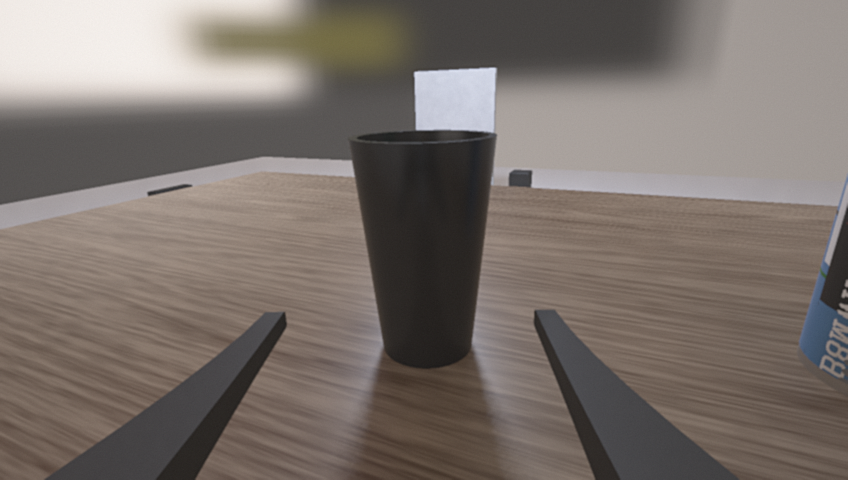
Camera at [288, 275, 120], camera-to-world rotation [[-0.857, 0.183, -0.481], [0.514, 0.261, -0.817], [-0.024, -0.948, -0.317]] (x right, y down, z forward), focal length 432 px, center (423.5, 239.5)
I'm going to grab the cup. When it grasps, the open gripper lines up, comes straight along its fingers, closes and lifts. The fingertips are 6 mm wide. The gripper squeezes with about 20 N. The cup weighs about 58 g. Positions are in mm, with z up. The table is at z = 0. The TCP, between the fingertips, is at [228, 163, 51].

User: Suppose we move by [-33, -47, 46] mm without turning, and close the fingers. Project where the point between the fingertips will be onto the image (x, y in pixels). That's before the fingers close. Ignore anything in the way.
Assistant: [418, 153]

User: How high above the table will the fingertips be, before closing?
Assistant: 97 mm

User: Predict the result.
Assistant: It's held firmly, and lifts cleanly.

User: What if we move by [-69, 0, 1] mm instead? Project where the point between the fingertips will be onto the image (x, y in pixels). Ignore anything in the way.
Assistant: [557, 268]

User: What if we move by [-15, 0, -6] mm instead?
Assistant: [445, 320]

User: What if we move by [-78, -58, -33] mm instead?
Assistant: [484, 289]

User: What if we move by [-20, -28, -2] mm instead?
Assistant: [419, 279]

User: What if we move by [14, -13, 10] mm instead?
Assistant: [350, 284]

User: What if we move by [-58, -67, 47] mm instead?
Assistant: [443, 143]

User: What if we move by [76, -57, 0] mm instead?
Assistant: [143, 308]

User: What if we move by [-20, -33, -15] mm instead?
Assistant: [412, 304]
